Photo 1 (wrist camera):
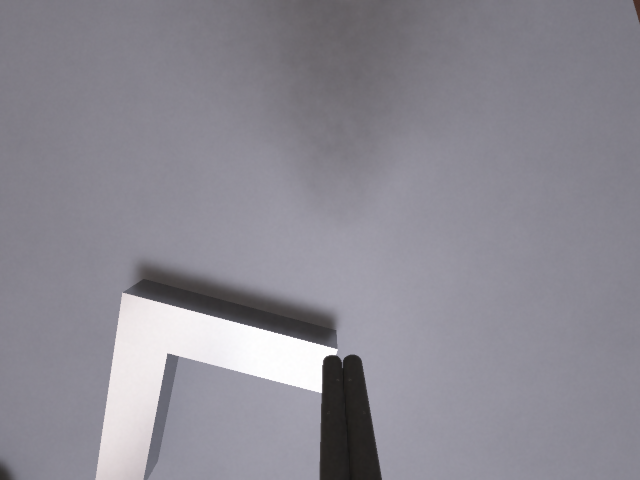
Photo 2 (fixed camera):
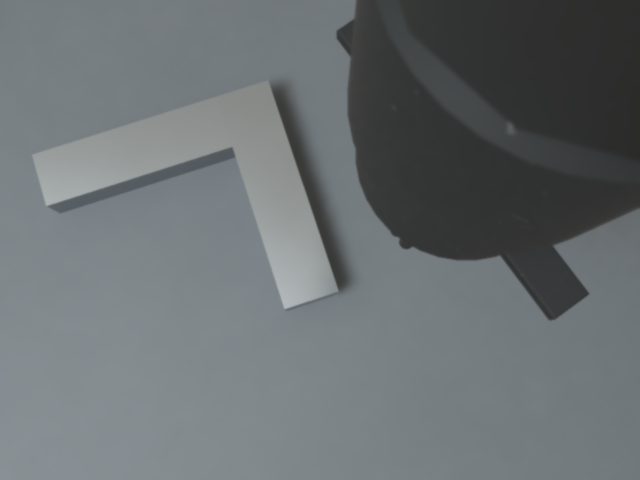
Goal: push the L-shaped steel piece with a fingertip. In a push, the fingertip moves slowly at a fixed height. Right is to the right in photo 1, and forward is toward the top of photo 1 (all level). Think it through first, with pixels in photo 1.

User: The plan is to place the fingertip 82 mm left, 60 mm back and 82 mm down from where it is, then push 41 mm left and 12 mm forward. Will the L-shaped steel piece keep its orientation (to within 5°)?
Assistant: Center of mass: (187, 369)
Path: (204, 369) to (137, 352)
Looking along the push, its line passes 1 mm left of the center of mass.
That leaves almost no lever to turn it.
Answer: Yes.
